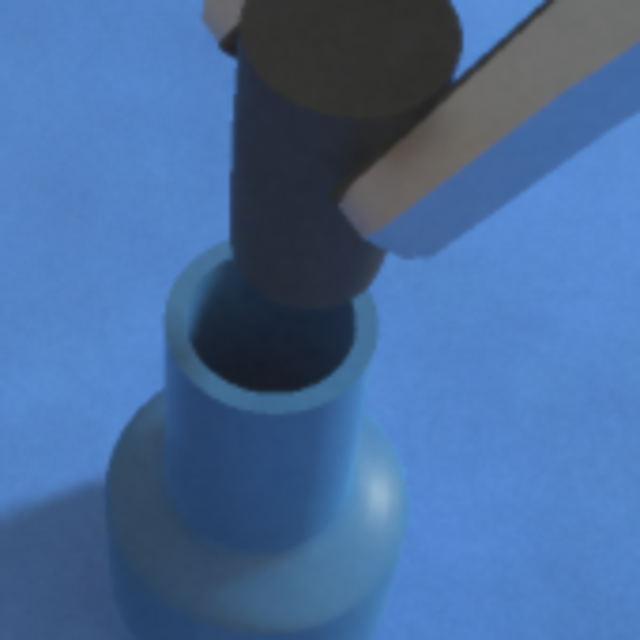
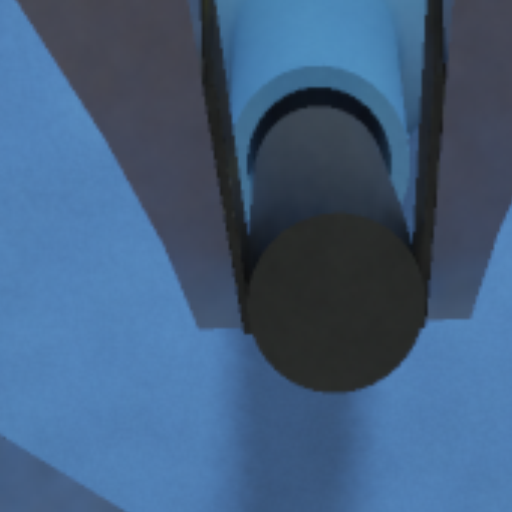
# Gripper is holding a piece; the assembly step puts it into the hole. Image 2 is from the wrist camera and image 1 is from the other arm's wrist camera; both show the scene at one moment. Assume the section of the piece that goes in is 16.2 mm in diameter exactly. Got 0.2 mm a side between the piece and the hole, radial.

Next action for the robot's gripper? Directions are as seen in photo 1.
Swing the piece's tail end 2.8° to the left, pivoting on its tip. Shift the piece 2.6 mm to the left and 1.9 mm nearer to the camera. Then guide it straight in.
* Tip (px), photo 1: (306, 243)
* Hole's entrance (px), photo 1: (270, 320)
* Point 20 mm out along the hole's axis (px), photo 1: (281, 197)
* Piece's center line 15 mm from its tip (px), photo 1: (326, 145)
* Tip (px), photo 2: (319, 178)
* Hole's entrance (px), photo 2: (319, 166)
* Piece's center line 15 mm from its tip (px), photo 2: (327, 239)
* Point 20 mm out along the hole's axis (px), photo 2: (322, 250)
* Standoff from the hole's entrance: 10.7 mm
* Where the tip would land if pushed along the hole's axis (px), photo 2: (317, 135)
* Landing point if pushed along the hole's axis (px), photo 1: (299, 306)
